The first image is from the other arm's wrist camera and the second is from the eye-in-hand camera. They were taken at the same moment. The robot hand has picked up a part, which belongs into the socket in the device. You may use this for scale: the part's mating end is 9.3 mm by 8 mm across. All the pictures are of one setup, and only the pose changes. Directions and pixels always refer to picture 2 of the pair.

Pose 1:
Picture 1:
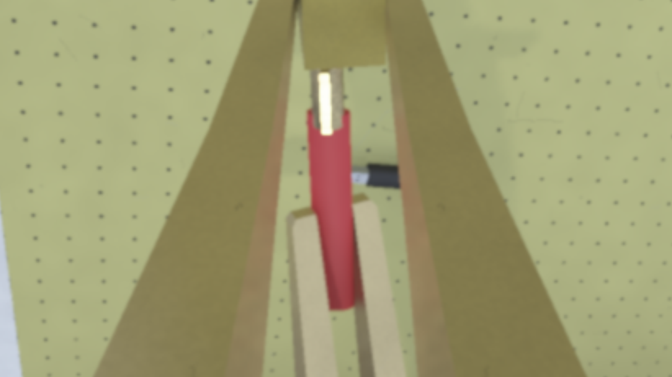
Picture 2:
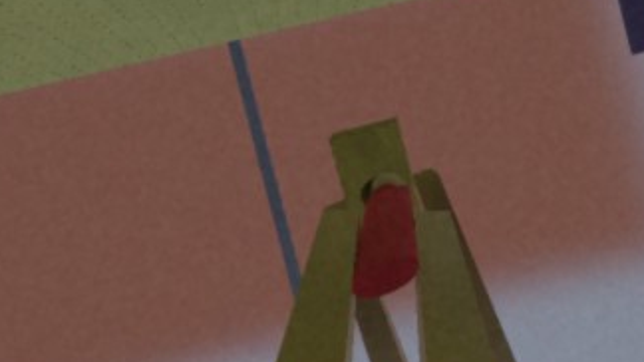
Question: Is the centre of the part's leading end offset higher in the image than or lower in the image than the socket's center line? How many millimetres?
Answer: Higher, 2.7 mm

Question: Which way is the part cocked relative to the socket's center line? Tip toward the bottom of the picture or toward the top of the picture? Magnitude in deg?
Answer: Up, 1 degree

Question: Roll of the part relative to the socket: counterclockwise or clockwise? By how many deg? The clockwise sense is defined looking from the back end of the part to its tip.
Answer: Counterclockwise, 11 degrees

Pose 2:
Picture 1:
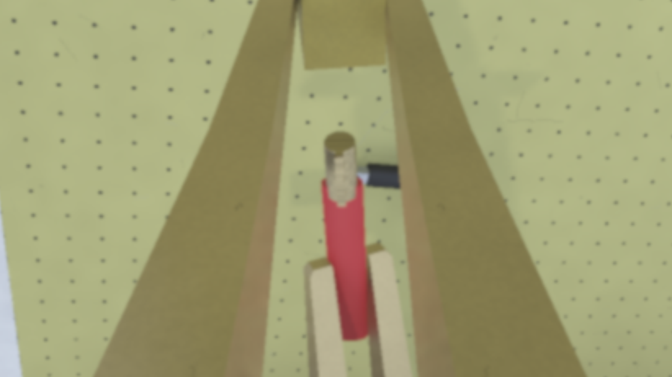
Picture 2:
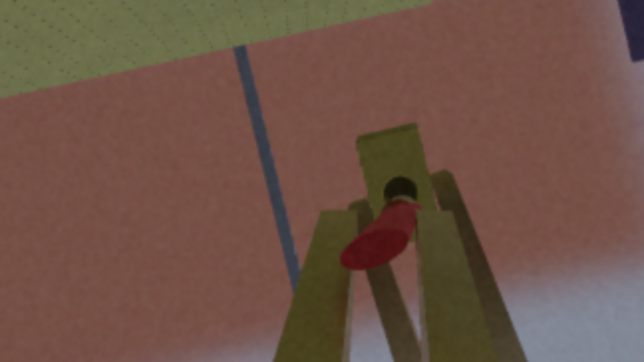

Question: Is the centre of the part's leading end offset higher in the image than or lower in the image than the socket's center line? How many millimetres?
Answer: Lower, 0.2 mm

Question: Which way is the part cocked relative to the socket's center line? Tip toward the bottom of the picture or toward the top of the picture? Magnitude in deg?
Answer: Down, 6 degrees

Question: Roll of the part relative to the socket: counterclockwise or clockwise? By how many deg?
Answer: Counterclockwise, 9 degrees
